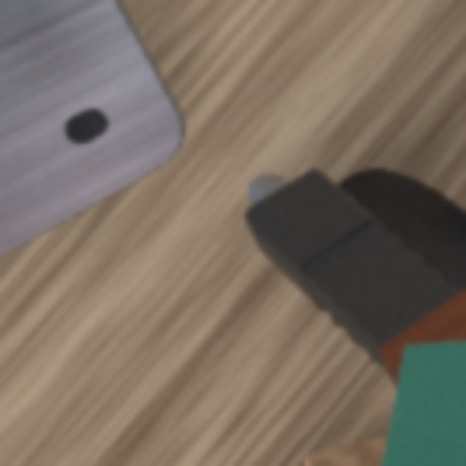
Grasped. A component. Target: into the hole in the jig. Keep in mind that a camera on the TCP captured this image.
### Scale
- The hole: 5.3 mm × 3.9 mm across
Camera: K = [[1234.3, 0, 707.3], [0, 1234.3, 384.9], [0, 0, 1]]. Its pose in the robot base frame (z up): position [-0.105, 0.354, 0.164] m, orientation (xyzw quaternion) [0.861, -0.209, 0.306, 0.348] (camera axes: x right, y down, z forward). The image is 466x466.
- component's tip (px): (260, 183)
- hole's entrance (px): (86, 126)
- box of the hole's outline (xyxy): [64, 108, 108, 144]
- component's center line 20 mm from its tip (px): (359, 274)
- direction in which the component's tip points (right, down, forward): [-0.69, -0.56, 0.45]
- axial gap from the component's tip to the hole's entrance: 28.3 mm
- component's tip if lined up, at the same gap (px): (185, 217)
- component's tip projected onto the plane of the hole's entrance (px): (156, 98)

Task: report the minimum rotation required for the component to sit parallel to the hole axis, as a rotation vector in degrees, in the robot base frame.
[-8, -1, 0]

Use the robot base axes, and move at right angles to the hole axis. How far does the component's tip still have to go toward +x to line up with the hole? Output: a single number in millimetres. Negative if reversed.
-9.0

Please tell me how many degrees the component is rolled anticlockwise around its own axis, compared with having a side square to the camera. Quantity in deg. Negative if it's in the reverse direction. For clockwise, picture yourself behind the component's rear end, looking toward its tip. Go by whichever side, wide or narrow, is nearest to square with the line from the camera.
-17.8

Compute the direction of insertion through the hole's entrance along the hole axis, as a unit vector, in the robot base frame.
[0.00, 0.00, -1.00]

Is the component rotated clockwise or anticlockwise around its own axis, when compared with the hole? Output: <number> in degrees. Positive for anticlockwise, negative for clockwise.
0.0

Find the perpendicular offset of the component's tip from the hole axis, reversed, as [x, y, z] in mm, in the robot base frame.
[-9.0, 1.1, 0.0]

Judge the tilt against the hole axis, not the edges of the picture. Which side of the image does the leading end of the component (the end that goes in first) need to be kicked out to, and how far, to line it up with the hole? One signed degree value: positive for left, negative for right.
-2.2°

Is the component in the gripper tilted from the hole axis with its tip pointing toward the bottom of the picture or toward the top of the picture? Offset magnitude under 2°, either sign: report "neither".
up

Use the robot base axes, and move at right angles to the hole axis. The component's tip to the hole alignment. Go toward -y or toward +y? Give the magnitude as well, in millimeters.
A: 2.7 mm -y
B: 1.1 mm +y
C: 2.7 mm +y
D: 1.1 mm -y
B
